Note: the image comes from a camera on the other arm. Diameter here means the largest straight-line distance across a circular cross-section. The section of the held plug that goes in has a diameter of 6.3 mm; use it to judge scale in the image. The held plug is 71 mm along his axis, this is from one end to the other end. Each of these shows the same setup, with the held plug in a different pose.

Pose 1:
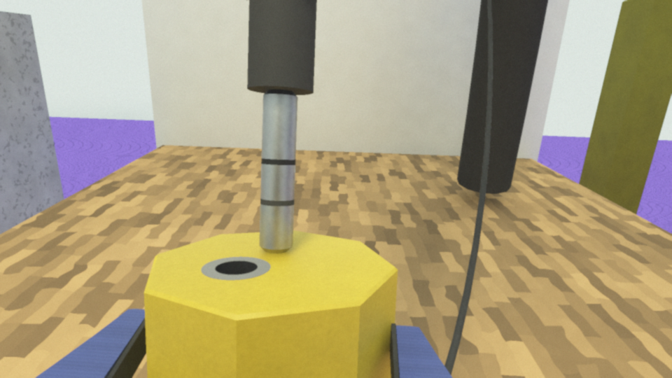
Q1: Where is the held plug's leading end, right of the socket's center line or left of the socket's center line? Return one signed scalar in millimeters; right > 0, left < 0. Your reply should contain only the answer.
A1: 7
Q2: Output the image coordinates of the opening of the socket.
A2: (236, 267)
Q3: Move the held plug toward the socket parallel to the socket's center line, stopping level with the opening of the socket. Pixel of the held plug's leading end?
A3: (275, 251)
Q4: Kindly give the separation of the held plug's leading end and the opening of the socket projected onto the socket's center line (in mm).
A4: 0 mm

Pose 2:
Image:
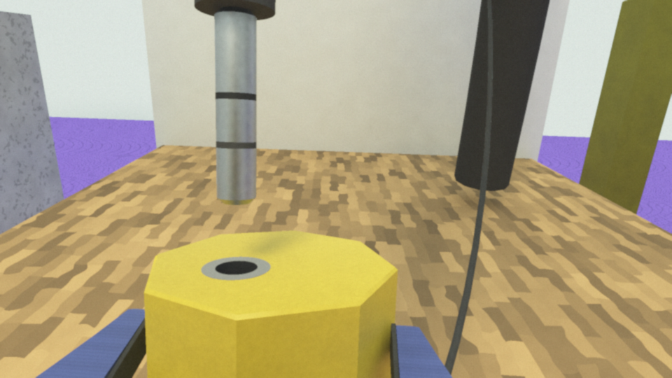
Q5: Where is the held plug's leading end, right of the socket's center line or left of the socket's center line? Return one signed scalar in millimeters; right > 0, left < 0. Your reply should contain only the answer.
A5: 0
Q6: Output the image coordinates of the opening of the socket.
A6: (236, 267)
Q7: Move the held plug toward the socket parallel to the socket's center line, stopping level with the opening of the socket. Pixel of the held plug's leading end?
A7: (237, 267)
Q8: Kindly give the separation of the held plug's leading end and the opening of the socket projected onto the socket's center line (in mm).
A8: 11 mm

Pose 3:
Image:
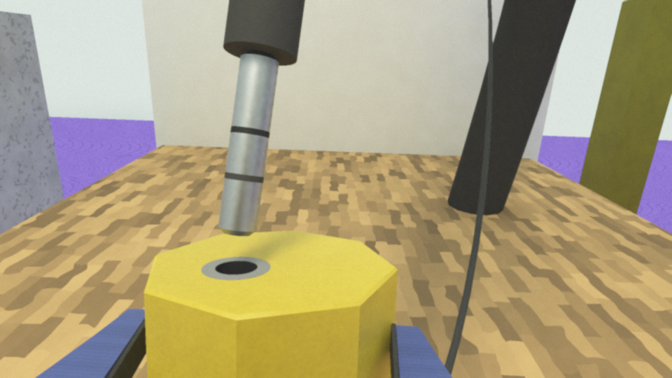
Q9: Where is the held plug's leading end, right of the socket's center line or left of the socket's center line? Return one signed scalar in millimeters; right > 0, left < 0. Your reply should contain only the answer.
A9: 0
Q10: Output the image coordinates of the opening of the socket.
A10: (236, 267)
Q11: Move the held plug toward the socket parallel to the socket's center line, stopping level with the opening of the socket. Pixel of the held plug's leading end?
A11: (237, 267)
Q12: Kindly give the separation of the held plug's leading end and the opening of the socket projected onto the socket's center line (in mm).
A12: 6 mm

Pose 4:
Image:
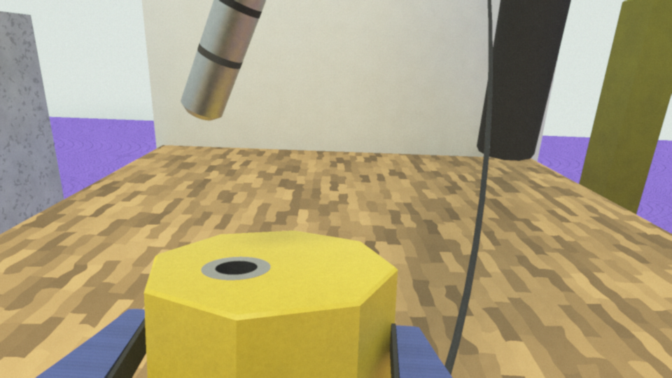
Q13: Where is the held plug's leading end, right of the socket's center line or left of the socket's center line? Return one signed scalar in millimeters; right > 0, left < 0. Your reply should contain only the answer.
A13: -5
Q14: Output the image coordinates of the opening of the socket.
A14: (236, 267)
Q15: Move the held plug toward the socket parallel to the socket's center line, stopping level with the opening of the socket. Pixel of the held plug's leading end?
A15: (203, 272)
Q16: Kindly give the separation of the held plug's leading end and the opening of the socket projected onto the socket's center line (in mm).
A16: 25 mm

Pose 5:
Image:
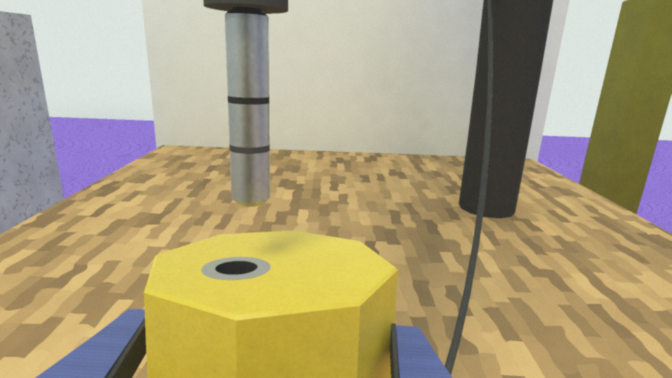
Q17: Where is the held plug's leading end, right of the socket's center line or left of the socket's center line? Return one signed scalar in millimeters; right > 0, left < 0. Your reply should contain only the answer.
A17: 2
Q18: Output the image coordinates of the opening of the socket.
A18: (236, 267)
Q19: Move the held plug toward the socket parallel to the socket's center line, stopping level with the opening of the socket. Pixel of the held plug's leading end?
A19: (251, 265)
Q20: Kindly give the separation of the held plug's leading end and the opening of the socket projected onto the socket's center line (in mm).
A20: 11 mm

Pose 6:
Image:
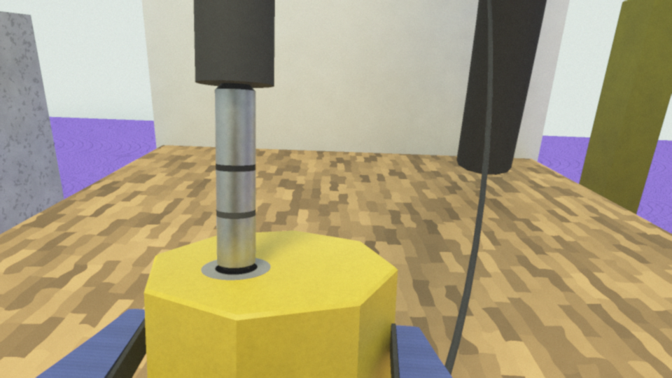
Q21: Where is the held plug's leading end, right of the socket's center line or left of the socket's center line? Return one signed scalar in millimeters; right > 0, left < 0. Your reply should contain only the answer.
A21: 0
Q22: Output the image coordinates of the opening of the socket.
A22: (236, 267)
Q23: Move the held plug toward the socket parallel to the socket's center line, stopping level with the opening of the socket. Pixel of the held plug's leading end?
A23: (236, 267)
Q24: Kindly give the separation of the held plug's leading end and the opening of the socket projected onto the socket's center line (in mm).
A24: 0 mm

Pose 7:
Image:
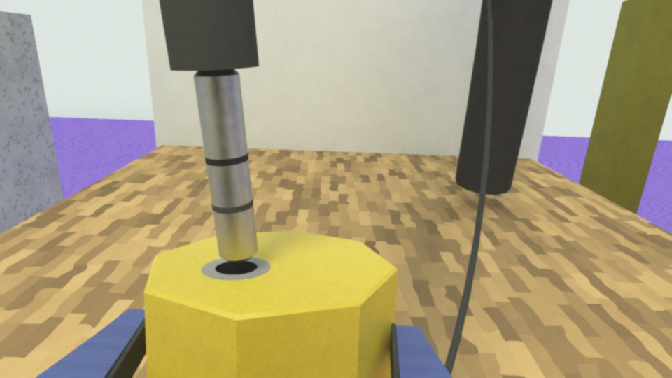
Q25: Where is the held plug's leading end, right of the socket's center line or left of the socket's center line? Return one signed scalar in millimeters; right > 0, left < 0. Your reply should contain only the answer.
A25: 0
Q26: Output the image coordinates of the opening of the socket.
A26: (236, 267)
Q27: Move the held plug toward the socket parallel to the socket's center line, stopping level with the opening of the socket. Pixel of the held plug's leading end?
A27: (239, 269)
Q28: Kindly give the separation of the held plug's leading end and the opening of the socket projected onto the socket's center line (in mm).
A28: 2 mm

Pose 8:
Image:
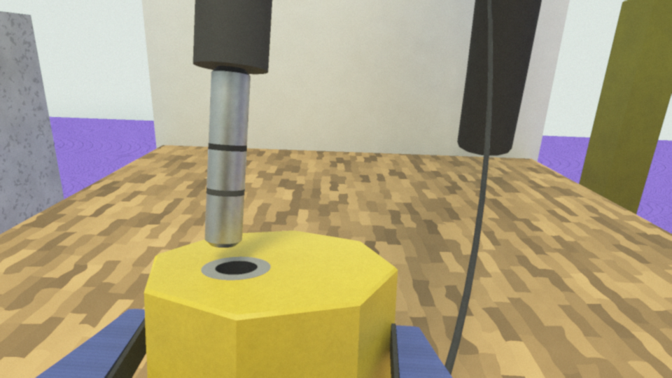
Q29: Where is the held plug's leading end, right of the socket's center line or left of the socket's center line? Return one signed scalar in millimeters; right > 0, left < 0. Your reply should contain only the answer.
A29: -2
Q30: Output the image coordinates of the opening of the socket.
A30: (236, 267)
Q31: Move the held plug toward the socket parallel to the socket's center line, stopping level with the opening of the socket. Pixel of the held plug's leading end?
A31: (223, 261)
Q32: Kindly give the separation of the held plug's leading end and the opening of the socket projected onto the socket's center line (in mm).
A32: 3 mm
